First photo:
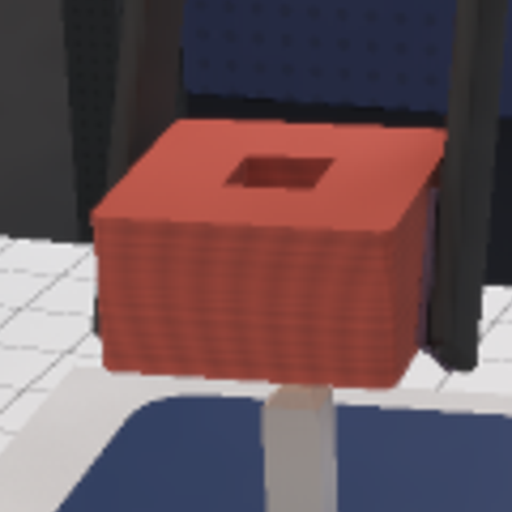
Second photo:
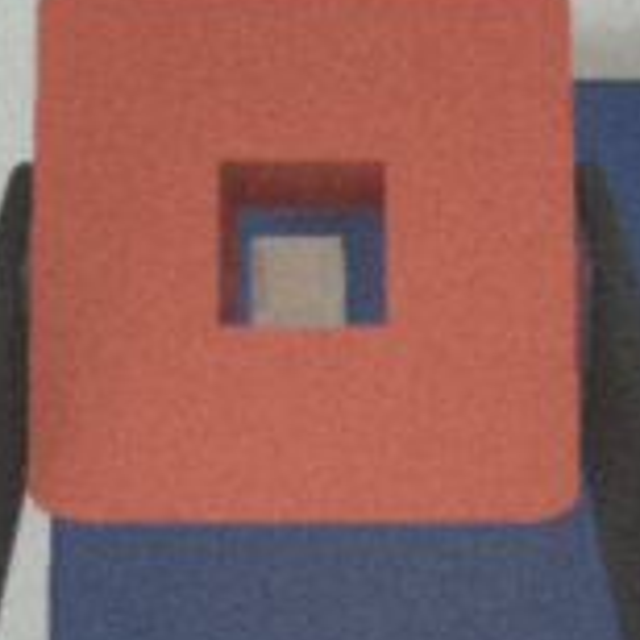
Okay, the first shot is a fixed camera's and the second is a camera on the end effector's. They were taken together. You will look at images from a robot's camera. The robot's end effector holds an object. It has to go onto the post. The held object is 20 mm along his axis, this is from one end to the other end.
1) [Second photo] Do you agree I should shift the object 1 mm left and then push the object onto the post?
Yes. It's already straight, so go ahead.

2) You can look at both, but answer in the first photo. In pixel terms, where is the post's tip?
(297, 385)

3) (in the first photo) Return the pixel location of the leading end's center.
(285, 325)

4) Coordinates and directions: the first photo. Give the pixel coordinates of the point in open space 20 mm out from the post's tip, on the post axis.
(290, 234)

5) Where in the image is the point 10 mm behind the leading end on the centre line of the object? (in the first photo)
(282, 249)

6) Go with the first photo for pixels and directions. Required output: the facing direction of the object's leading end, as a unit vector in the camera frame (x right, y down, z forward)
[0.05, 0.90, 0.44]

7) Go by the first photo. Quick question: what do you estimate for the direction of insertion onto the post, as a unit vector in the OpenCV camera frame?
[0.05, 0.90, 0.44]

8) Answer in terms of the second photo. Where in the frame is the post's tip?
(294, 279)

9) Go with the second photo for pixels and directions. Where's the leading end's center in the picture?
(310, 282)

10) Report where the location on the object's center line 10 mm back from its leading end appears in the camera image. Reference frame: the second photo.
(306, 263)

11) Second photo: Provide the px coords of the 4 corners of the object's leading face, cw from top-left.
(76, 51), (546, 48), (553, 522), (69, 522)

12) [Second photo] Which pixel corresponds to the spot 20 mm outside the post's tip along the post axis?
(284, 240)

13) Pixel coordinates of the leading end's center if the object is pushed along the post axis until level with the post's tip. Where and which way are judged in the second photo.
(313, 295)

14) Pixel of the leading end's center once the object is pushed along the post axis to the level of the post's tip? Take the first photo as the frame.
(288, 381)
